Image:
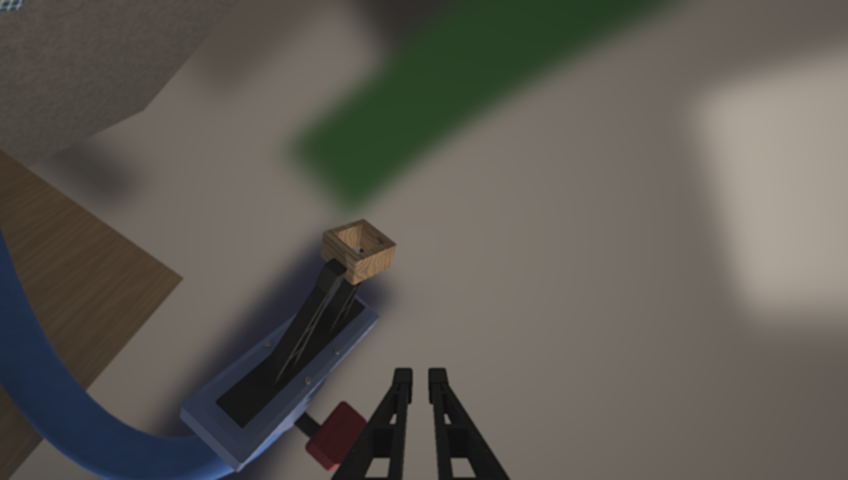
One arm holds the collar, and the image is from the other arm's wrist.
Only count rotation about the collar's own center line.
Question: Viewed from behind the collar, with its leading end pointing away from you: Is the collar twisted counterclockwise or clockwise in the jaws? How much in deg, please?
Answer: Counterclockwise, 15°

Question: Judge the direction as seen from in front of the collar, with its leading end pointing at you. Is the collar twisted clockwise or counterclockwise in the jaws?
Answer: Clockwise
